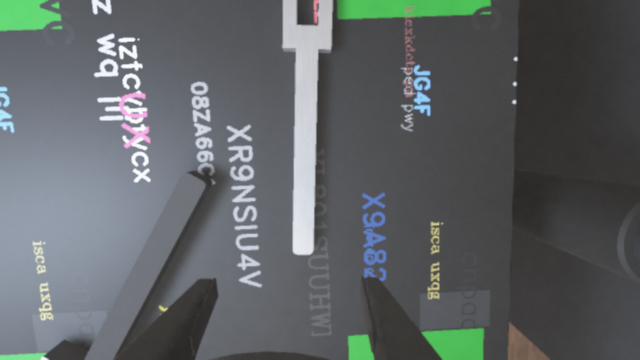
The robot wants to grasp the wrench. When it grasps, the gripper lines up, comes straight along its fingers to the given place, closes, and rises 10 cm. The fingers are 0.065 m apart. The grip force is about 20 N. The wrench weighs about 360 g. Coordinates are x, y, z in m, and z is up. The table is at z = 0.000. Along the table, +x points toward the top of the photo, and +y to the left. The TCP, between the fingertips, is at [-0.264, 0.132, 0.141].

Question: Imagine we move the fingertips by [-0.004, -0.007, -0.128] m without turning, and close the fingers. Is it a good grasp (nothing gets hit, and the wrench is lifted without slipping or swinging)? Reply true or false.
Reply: false
